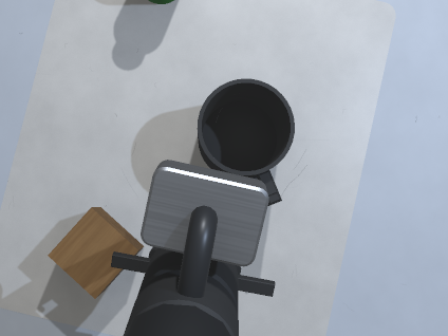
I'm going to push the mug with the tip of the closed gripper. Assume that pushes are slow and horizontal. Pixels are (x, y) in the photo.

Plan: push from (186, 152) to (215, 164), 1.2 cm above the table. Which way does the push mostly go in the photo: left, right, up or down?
right

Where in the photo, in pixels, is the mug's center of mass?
(244, 140)

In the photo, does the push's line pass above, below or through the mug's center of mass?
Below it

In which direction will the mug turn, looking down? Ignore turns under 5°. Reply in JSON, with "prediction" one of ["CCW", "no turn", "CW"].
{"prediction": "CCW"}
